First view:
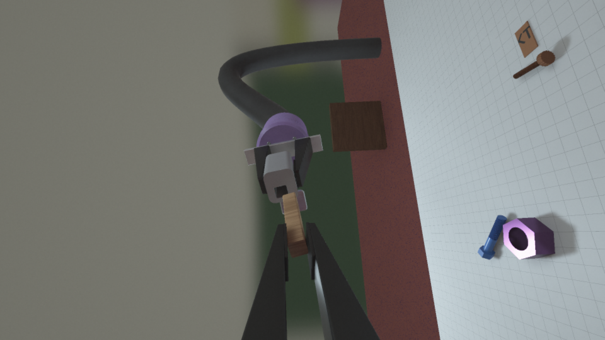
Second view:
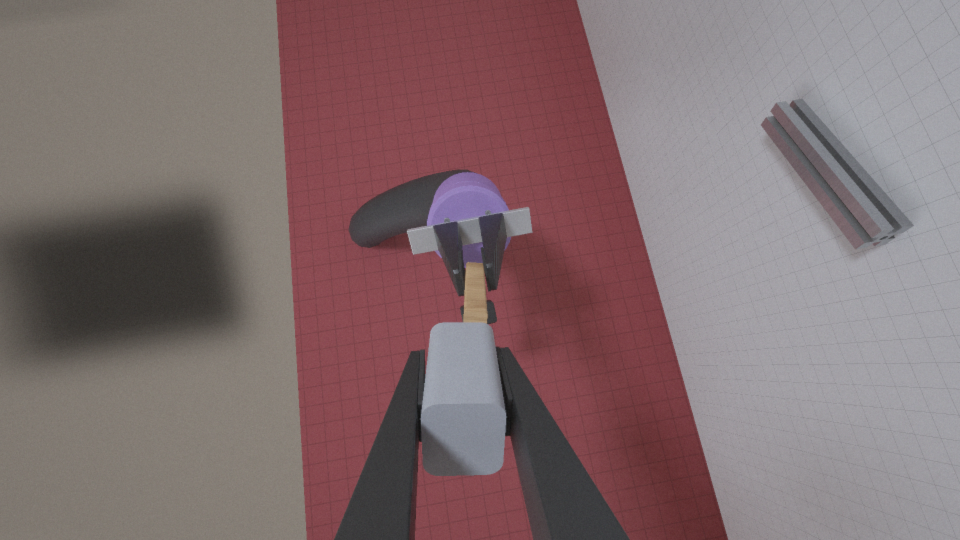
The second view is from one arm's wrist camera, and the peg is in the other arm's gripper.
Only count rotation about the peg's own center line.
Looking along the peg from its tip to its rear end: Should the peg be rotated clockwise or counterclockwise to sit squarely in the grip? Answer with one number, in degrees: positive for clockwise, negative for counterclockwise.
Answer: -15

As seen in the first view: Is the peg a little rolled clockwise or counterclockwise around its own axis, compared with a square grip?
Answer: counterclockwise

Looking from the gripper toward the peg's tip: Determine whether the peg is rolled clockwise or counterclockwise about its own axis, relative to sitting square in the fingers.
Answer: counterclockwise

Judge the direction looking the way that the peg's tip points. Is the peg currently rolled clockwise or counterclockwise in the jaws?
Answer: counterclockwise

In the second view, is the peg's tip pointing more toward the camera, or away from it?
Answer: toward
